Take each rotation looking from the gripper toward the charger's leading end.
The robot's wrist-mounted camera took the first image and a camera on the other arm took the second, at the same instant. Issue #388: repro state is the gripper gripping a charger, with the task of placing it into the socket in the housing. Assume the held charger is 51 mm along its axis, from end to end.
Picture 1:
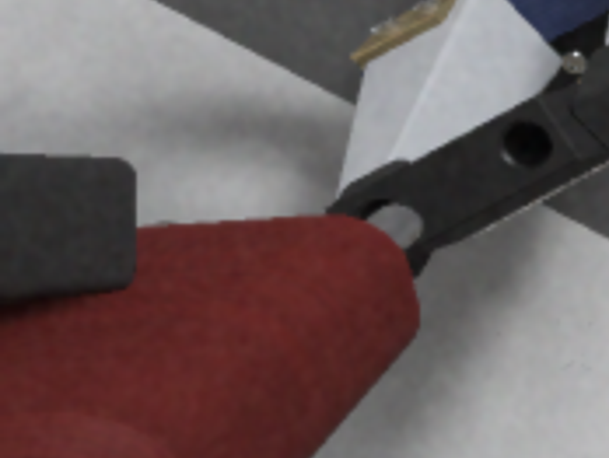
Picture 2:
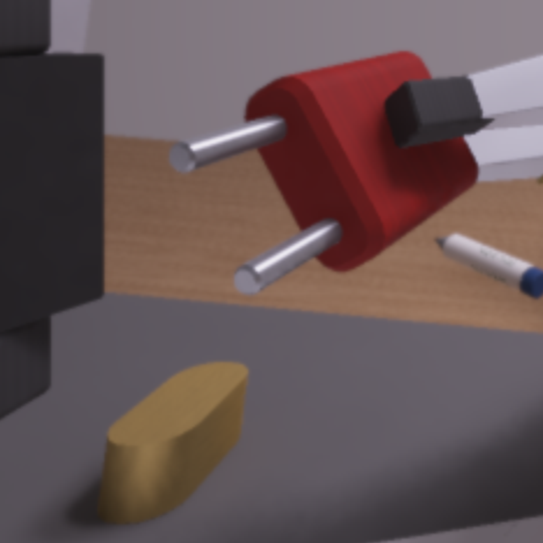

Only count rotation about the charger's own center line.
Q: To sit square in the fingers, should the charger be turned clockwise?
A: Yes

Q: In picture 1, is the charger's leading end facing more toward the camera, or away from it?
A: Away

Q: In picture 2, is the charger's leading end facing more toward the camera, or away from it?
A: Toward
